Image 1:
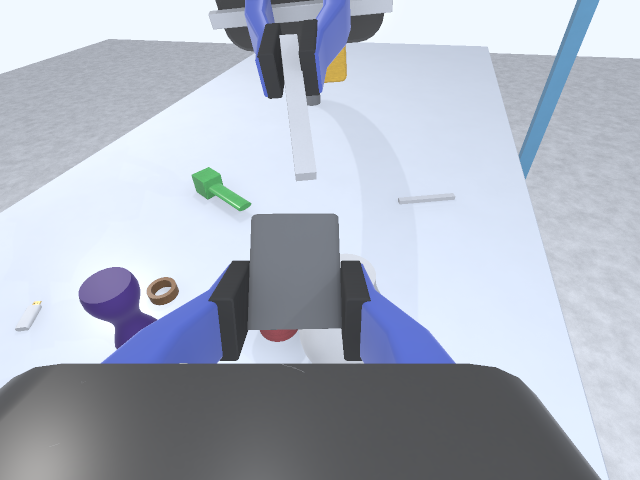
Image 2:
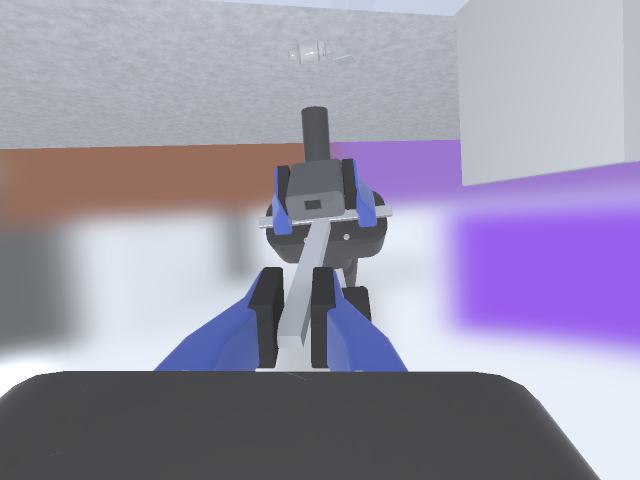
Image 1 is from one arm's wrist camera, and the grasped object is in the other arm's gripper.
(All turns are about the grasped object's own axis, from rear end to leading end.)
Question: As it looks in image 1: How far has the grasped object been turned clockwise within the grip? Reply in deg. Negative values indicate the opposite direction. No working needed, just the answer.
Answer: 8.2
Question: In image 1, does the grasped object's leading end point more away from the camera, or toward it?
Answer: Toward
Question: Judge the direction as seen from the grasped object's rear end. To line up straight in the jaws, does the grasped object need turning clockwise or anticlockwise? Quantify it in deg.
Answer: Clockwise, 8.2 degrees
